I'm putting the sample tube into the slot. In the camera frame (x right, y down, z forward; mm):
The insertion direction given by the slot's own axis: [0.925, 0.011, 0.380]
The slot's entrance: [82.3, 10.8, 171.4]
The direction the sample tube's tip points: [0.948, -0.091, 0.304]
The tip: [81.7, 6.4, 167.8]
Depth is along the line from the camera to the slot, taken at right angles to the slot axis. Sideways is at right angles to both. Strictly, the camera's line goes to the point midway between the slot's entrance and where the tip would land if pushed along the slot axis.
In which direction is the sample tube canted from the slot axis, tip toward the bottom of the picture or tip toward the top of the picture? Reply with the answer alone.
Up
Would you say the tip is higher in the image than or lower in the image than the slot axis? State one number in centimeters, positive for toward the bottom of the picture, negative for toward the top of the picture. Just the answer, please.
-0.42
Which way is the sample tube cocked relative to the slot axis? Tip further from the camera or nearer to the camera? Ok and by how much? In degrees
Nearer, 5°
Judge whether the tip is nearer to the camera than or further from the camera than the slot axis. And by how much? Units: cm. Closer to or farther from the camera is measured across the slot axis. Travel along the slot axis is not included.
Nearer, 0.34 cm
